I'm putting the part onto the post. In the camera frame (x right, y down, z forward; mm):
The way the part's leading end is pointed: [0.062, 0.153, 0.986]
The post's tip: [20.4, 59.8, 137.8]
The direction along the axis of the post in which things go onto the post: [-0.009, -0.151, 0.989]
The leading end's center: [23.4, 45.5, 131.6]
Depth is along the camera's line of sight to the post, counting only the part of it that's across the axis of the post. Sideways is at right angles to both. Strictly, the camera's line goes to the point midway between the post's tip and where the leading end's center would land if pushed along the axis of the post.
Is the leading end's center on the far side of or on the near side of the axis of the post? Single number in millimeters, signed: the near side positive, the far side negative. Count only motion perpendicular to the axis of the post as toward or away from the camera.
13.5
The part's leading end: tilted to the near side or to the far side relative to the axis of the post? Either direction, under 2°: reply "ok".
far side
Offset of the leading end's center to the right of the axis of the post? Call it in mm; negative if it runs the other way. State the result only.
7.5
